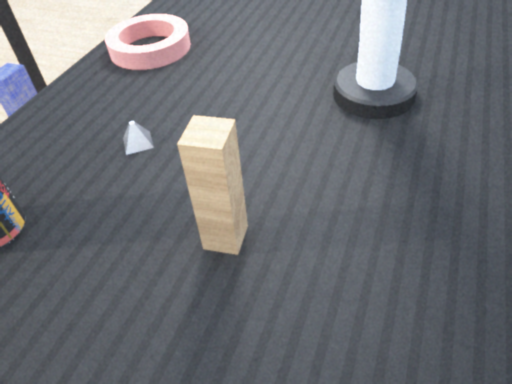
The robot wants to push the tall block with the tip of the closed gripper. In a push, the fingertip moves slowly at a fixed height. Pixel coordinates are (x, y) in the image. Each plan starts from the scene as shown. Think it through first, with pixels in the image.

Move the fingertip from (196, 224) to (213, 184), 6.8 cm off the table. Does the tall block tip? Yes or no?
Center of mass: (217, 190)
The push is 6.8 cm up, and the edge of the base is 1.5 cm past the center of mass.
Tipping takes table friction over about 0.2, and most tables have more.
Answer: Yes

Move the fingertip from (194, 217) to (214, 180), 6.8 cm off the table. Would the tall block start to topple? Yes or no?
Center of mass: (217, 190)
The push is 6.8 cm up, and the edge of the base is 1.6 cm past the center of mass.
Tipping takes table friction over about 0.2, and most tables have more.
Answer: Yes
